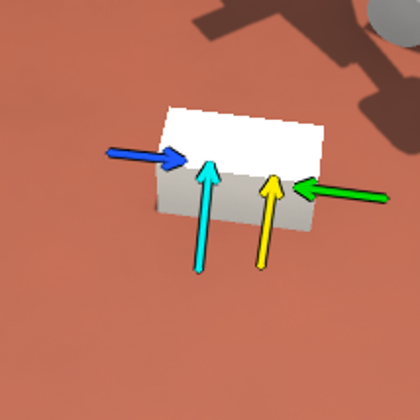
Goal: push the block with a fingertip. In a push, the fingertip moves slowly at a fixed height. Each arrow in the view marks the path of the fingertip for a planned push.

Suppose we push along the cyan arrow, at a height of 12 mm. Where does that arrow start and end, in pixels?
From (198, 269) to (209, 164)

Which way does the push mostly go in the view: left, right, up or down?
up

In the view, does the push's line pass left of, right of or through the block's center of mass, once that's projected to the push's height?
Left of it

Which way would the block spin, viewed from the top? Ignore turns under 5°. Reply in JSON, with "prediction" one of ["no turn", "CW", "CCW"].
{"prediction": "CW"}
